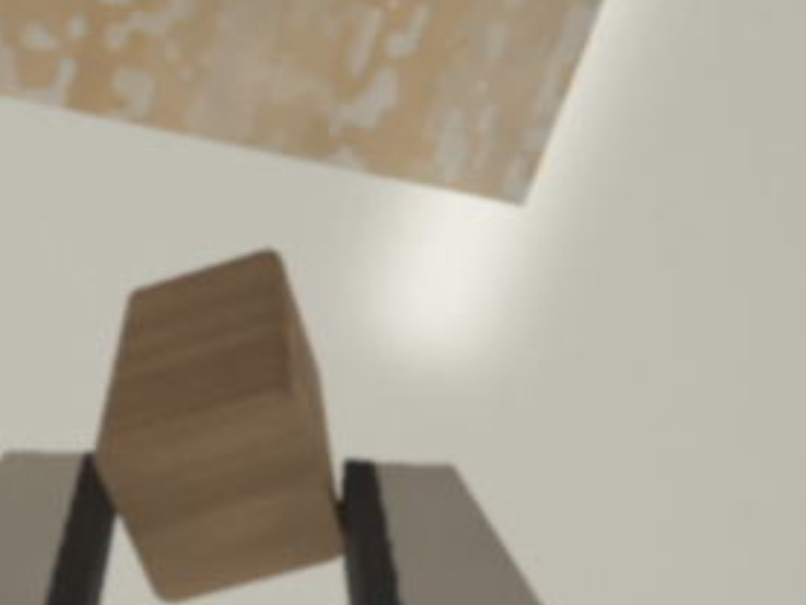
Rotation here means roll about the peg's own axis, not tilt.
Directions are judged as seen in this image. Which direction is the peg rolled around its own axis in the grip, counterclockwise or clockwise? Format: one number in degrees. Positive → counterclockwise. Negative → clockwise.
+20.0

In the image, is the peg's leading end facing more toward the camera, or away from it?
Away

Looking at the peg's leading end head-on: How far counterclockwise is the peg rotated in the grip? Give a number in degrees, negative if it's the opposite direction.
-20.0
